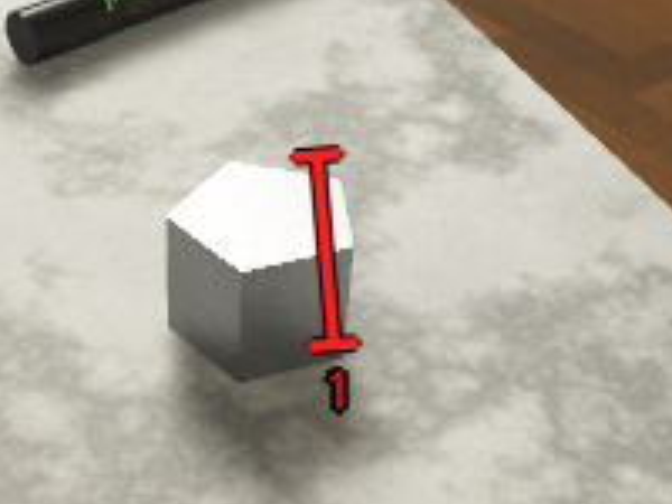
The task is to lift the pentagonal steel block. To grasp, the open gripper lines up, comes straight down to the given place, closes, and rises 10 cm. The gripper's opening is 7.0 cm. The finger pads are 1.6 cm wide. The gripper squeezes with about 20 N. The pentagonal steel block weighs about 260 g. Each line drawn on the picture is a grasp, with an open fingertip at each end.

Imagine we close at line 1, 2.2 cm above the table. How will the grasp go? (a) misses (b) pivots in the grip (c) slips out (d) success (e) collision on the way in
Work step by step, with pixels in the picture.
Open fingertips: (317, 155) and (333, 344)
Way in: clear.
The fingers overlap it by 0.8 cm from their tips.
Width at the pads: 3.2 cm
Once gripped, the pads press on it about 20° from head-on.
Weight: about 260 g
Center of mass: (263, 270), 1.3 cm horizontally from the middle of where it's gripped
The pads can hold that.
Answer: d
